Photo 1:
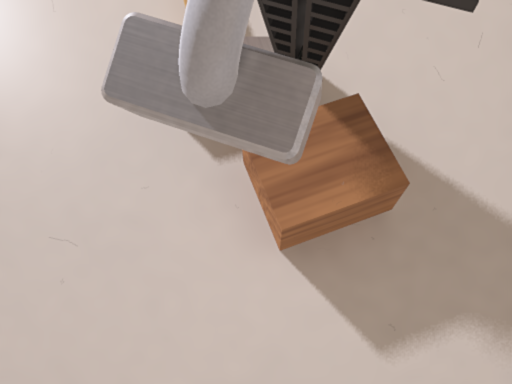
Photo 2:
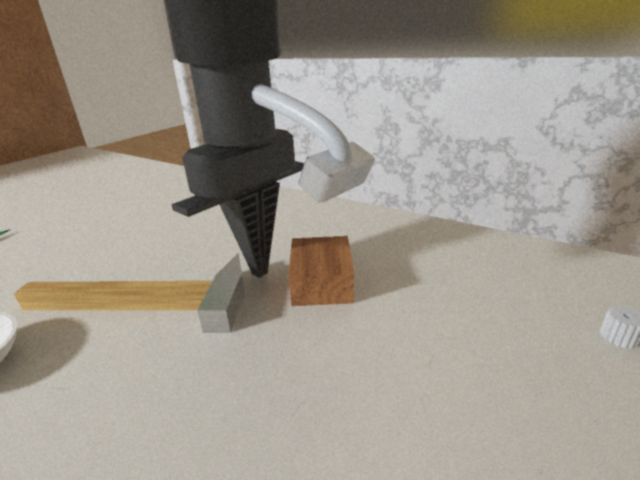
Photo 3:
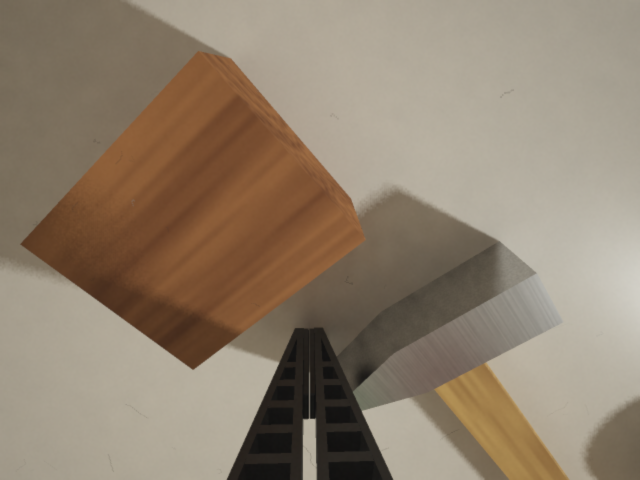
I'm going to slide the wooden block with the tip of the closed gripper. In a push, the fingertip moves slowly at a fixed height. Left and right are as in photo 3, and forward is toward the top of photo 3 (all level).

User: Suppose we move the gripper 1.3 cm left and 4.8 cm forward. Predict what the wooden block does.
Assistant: It slides, and turns counterclockwise by about 10° (seen from above).
